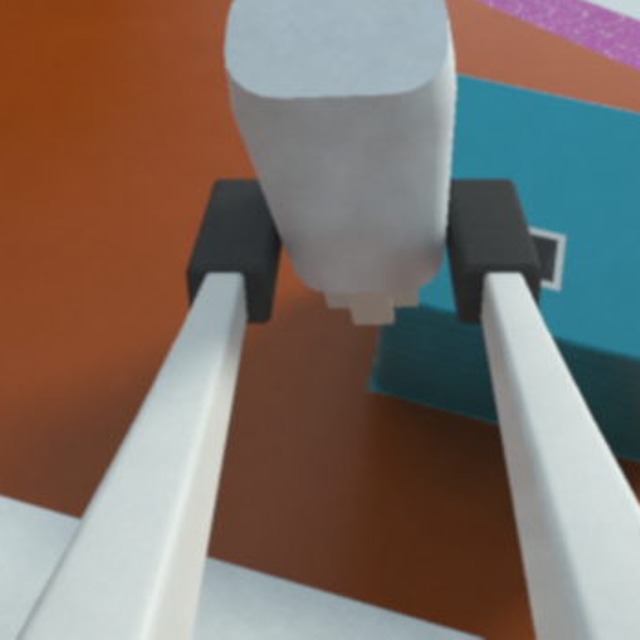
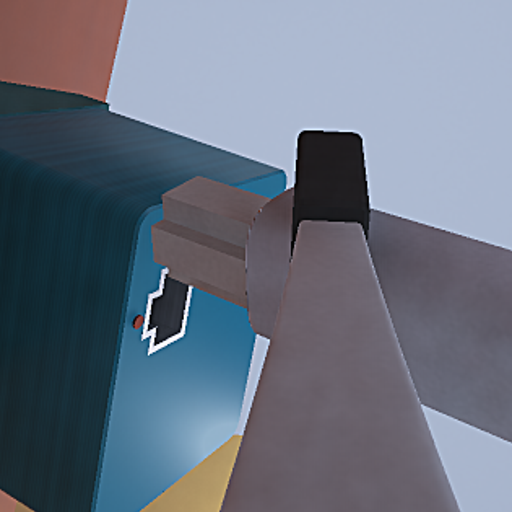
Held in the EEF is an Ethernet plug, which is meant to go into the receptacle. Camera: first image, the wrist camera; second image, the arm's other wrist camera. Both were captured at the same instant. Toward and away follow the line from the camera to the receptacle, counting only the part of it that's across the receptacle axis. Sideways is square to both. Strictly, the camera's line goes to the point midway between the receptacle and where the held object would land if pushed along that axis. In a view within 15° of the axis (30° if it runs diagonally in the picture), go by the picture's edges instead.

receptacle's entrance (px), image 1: (515, 251)
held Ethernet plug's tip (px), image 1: (373, 283)
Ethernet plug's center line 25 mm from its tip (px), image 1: (362, 206)
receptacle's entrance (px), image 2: (173, 304)
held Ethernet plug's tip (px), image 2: (181, 225)
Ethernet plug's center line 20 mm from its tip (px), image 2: (311, 272)
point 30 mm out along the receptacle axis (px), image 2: (347, 382)
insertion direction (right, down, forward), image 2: [-0.87, -0.28, 0.40]
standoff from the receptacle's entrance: 8.2 mm
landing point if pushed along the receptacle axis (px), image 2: (132, 205)
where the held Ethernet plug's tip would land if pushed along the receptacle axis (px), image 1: (370, 306)
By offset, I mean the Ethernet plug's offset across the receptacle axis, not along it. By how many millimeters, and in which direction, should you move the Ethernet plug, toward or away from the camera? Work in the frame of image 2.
20.5 mm away from the camera
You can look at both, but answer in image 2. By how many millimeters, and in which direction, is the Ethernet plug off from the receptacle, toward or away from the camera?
20.5 mm toward the camera
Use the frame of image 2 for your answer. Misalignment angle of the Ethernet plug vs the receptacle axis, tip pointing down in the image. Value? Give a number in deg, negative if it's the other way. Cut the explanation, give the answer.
+1.0
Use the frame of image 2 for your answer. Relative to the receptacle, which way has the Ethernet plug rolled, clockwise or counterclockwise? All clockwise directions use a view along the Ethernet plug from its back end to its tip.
counterclockwise
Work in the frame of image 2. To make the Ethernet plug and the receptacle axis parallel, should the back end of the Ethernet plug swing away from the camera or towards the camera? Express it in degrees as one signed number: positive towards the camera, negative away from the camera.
-6.8
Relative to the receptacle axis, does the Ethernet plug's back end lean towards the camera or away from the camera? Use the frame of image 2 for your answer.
towards
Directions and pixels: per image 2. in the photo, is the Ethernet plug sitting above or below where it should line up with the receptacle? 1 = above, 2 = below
1
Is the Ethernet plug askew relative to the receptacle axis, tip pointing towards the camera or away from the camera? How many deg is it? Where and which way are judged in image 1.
5.8° away
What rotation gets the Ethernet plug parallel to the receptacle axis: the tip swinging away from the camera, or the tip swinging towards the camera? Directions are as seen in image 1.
towards
